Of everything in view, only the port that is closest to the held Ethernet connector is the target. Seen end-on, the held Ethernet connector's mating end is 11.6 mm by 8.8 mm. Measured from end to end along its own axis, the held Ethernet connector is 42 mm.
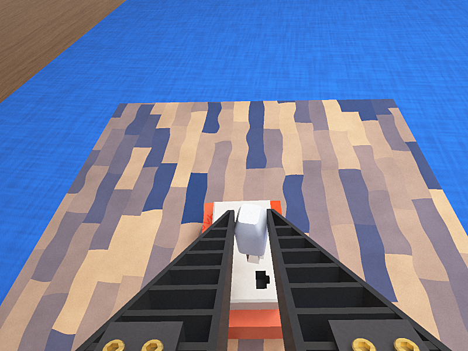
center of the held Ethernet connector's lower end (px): (255, 254)
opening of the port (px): (261, 279)
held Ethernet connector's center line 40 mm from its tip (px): (249, 215)
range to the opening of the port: 19.8 cm
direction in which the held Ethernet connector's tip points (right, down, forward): [0.12, 0.68, 0.73]
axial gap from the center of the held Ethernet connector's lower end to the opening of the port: 29 mm
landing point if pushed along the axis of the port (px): (255, 273)

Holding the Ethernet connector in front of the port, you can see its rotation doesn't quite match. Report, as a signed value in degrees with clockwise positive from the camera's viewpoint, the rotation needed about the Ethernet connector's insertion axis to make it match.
-12.5 degrees

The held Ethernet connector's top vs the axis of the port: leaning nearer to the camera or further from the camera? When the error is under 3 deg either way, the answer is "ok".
ok

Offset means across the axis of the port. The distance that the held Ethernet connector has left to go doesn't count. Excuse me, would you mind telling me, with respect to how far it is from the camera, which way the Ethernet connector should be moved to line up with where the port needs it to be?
Nearer the camera

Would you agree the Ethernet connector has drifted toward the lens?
No

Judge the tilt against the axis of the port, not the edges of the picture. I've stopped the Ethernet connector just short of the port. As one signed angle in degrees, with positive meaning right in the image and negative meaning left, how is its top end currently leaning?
-3.0°

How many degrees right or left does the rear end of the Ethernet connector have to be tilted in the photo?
3.0° right.
